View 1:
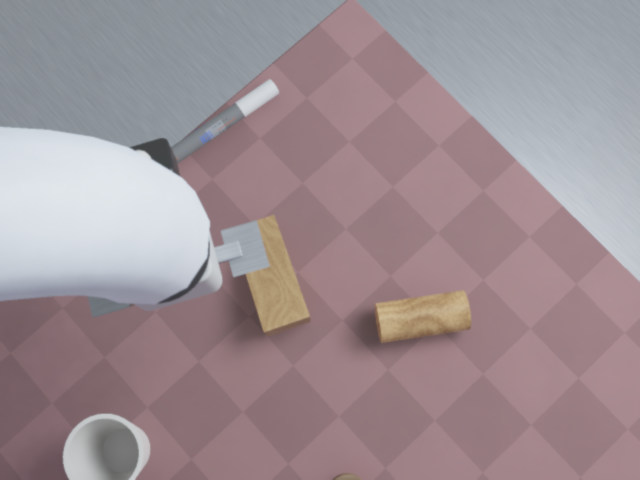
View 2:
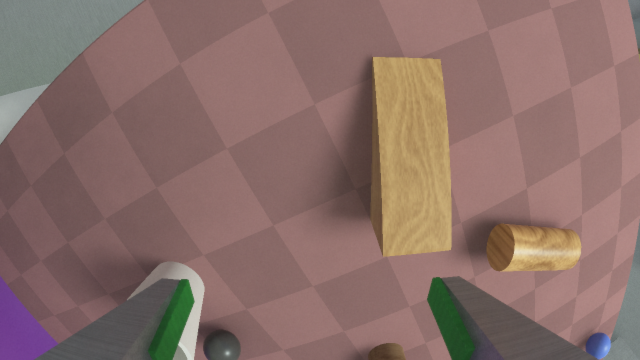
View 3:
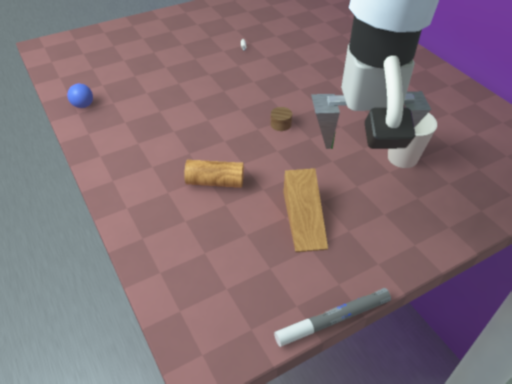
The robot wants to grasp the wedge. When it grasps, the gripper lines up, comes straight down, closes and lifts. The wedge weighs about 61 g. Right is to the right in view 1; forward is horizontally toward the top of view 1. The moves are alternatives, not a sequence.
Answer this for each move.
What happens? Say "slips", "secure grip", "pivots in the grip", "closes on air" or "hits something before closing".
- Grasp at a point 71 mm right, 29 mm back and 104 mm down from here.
secure grip
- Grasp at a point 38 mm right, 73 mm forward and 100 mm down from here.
closes on air
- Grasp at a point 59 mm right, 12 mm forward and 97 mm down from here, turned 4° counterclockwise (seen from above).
secure grip
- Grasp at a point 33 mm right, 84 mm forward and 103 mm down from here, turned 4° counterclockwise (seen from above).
closes on air
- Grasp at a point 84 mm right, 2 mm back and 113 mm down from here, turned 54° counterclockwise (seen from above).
slips
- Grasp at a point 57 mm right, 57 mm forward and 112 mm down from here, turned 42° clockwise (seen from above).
slips
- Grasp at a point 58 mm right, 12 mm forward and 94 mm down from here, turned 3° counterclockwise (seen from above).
secure grip
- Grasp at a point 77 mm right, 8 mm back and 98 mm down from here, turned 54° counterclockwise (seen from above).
slips
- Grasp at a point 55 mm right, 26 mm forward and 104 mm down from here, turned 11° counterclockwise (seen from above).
secure grip
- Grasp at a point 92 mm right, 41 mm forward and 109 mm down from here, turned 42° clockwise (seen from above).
hits something before closing
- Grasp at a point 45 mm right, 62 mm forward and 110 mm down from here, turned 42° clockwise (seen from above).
slips
